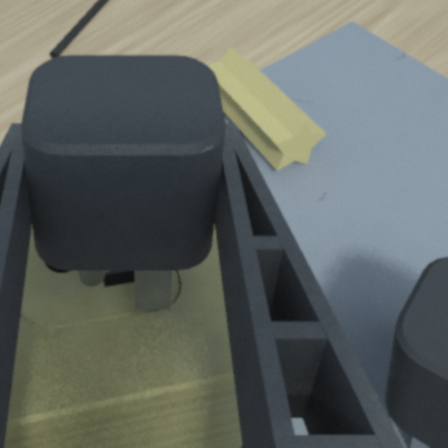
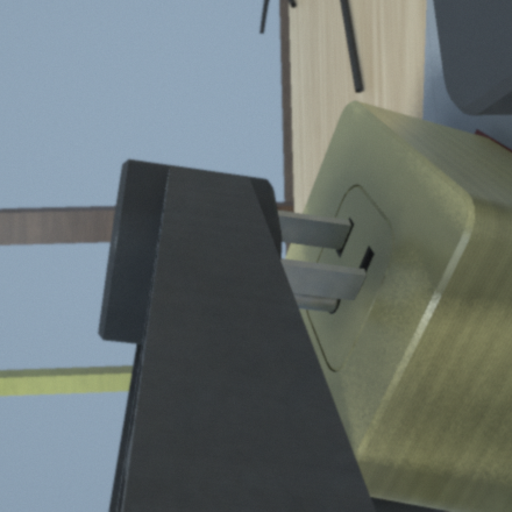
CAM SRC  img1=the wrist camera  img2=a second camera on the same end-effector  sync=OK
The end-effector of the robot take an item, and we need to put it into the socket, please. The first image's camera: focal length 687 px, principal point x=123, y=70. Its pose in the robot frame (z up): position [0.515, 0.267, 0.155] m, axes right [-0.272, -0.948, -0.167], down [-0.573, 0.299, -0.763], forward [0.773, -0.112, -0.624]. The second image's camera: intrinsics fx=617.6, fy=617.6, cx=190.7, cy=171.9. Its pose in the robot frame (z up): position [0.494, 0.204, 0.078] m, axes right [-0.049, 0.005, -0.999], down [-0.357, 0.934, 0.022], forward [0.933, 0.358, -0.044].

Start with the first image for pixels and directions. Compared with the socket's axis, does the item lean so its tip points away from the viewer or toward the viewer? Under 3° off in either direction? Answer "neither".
neither
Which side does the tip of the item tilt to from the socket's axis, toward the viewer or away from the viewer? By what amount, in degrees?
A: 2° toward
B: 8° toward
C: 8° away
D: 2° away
D
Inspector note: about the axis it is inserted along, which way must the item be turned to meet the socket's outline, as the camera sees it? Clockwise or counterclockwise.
counterclockwise
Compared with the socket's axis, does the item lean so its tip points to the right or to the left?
right
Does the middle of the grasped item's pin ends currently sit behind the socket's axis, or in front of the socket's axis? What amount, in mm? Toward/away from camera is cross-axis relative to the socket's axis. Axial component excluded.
in front, 8 mm
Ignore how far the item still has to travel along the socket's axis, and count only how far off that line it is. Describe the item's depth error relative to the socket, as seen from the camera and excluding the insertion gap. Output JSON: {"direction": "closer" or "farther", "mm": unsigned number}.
{"direction": "closer", "mm": 8}
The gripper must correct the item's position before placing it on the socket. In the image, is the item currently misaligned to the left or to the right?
To the right
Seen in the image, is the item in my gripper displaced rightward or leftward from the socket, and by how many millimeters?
Rightward, 7 mm
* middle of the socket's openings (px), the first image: x=89, y=255
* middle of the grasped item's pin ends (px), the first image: x=123, y=277
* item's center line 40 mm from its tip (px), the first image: x=123, y=113
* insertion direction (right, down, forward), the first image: [-0.11, 0.82, 0.57]
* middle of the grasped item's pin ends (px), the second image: x=344, y=278
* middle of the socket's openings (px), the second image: x=344, y=273
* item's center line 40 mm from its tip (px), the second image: x=129, y=251
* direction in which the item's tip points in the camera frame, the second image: [0.98, 0.14, 0.10]
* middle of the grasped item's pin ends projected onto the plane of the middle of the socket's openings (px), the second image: x=366, y=284
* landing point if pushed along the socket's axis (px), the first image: x=120, y=292
